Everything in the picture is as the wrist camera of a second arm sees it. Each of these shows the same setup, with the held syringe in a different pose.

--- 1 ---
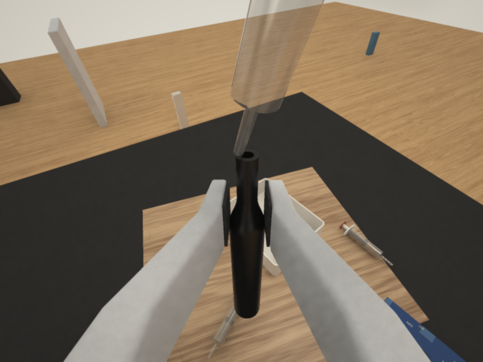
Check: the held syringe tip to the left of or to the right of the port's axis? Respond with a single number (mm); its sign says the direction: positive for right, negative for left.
-3.4

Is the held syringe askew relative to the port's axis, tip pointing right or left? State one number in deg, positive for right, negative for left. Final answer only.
-14

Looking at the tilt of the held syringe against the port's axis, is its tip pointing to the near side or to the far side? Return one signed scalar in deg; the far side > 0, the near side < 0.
14
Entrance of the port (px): (247, 154)
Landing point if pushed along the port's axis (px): (238, 156)
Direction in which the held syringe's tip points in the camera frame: [-0.23, 0.62, 0.75]
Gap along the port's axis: 1.6 mm

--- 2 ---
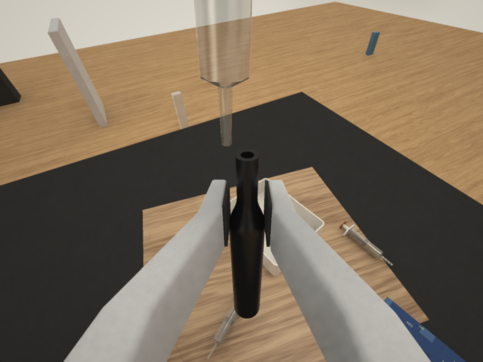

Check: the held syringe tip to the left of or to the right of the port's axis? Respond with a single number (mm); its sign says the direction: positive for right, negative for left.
-7.8

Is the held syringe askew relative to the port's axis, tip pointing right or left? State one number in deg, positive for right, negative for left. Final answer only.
-2

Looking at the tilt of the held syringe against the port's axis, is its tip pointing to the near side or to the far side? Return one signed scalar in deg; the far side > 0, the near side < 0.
-2
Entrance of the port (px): (247, 154)
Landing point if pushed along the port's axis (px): (227, 153)
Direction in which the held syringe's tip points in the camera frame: [-0.01, 0.82, 0.57]
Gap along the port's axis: 4.2 mm

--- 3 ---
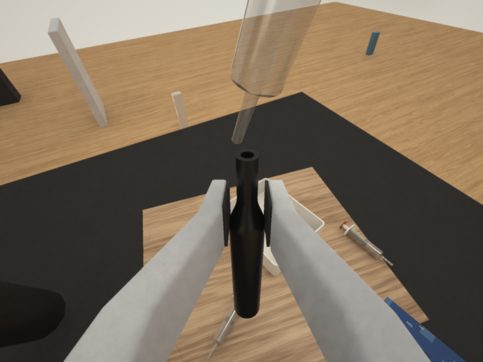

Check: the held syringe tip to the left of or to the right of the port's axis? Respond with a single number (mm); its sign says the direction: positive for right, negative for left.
-4.0

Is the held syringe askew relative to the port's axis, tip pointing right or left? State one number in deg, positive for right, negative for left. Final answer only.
-16

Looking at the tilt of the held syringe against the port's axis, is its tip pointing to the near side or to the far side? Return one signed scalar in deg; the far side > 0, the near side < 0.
15
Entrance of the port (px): (247, 154)
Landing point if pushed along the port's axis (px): (237, 155)
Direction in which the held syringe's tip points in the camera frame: [-0.26, 0.61, 0.75]
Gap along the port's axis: 6.4 mm

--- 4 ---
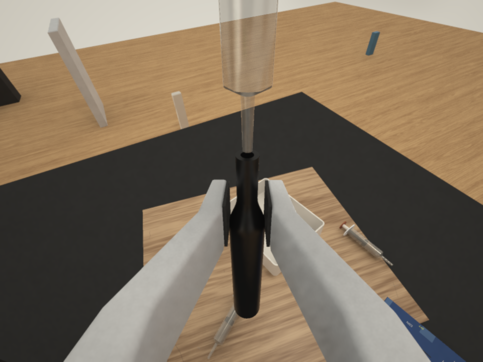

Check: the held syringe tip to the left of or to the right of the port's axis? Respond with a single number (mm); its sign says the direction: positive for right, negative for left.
0.0

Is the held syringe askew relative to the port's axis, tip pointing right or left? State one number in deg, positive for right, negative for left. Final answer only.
0

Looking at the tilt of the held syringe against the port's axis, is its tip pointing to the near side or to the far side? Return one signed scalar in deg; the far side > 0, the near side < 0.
0
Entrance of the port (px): (247, 154)
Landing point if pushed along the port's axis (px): (247, 154)
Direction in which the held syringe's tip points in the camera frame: [0.01, 0.80, 0.59]
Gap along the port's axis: 2.0 mm

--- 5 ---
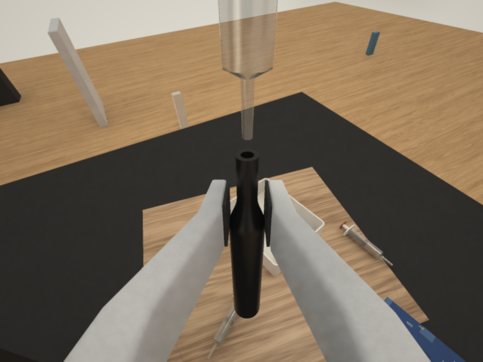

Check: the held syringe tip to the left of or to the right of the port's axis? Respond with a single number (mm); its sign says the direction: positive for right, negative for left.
0.0

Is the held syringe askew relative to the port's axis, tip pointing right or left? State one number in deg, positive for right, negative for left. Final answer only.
0

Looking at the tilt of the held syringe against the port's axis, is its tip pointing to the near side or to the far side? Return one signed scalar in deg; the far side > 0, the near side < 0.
0
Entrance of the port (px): (247, 154)
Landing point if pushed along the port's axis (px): (247, 154)
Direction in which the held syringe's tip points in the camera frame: [0.01, 0.80, 0.60]
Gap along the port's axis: 7.3 mm

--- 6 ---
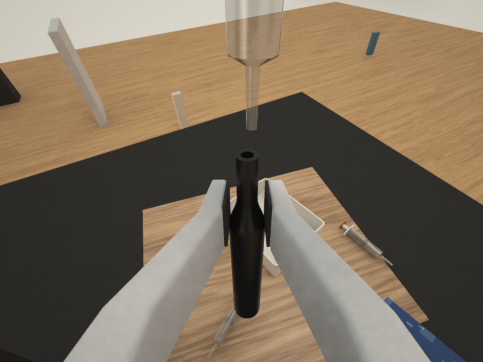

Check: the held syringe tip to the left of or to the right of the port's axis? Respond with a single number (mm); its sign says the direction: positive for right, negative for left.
1.5

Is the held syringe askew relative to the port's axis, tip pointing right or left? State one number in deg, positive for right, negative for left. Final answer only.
0

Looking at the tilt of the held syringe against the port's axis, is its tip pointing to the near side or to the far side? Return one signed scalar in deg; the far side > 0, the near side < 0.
-1
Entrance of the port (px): (247, 154)
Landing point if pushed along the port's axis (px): (251, 153)
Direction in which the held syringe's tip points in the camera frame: [0.00, 0.81, 0.59]
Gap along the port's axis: 10.5 mm

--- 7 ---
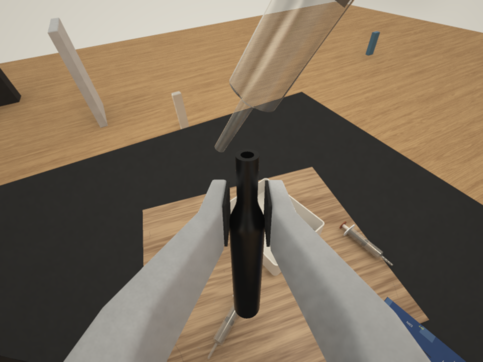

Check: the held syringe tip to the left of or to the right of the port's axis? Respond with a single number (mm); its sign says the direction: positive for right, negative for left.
-10.4

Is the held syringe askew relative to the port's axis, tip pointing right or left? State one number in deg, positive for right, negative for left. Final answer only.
-29

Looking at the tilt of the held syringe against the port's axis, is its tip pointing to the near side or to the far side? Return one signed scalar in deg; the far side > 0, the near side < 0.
12
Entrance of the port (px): (247, 154)
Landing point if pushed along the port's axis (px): (220, 159)
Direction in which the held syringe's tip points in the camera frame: [-0.48, 0.60, 0.64]
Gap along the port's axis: 4.9 mm

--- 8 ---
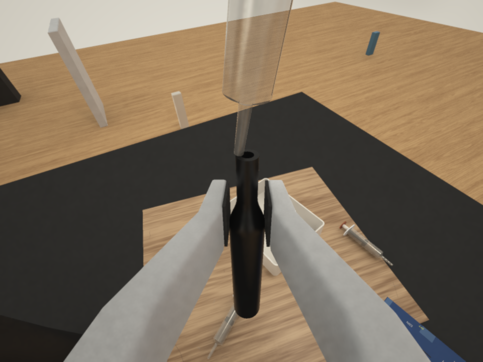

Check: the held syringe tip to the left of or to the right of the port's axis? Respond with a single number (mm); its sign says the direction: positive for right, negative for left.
-3.3

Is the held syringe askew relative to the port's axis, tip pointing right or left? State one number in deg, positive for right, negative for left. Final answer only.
-8

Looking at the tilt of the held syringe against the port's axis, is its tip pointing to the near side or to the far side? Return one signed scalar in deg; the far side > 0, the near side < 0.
7
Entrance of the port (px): (247, 154)
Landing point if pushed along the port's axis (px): (238, 154)
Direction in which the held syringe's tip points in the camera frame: [-0.12, 0.72, 0.68]
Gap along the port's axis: 0.5 mm
